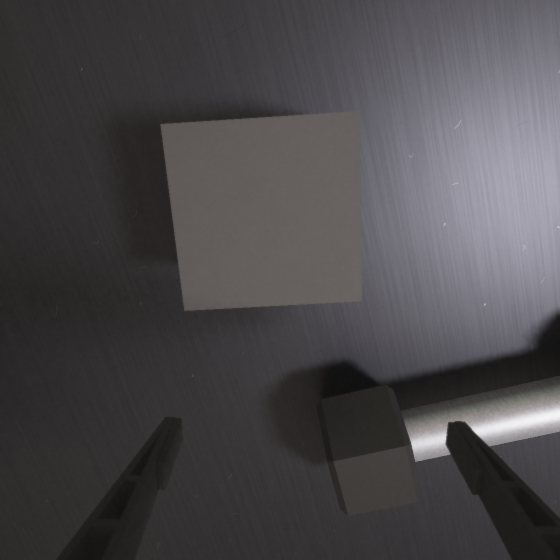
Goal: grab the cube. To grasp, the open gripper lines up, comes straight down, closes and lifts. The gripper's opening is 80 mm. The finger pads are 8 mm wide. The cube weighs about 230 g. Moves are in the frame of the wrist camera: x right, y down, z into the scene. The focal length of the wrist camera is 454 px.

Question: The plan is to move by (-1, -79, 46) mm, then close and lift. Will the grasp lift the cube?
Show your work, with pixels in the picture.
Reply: Open fingertips: (203, 196) and (401, 198)
Their height above the table: 31 mm
Way in: a finger hits the cube at (182, 217).
Answer: No.
